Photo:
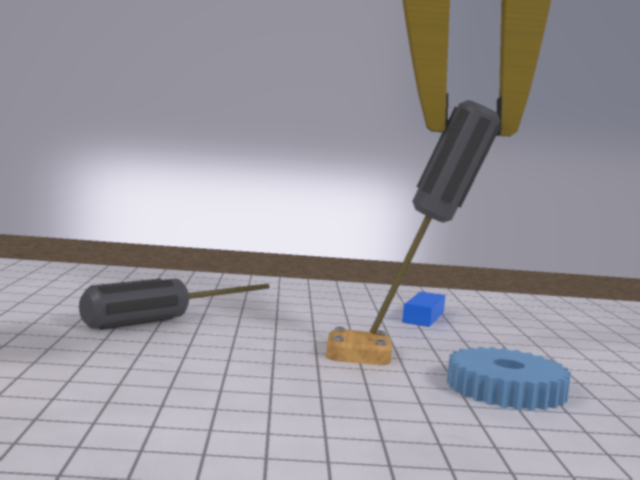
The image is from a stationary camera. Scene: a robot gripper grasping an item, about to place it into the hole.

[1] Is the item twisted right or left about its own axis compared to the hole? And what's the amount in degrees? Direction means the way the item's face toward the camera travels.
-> Can't tell exactly from this view: somewhere between 30 degrees left and 35 degrees right. I'd look again from closer, or from another side.
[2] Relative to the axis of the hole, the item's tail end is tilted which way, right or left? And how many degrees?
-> 20 degrees right
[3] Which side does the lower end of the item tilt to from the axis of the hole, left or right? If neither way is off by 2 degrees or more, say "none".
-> Left
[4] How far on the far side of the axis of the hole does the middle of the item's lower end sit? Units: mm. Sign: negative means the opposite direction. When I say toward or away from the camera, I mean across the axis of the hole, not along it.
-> 6.2
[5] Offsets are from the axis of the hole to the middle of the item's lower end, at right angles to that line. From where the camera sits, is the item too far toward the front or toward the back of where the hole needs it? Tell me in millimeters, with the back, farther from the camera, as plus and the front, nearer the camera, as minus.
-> +6.2 mm
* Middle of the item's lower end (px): (372, 333)
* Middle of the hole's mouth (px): (370, 339)
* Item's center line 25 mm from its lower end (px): (394, 288)
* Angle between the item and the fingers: 26 degrees
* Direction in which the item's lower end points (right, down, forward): [-0.41, 0.90, 0.15]
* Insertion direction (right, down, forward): [-0.08, 0.99, 0.13]
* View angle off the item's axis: 76 degrees
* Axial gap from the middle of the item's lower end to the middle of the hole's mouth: 1.6 mm
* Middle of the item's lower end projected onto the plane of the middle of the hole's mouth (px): (372, 336)
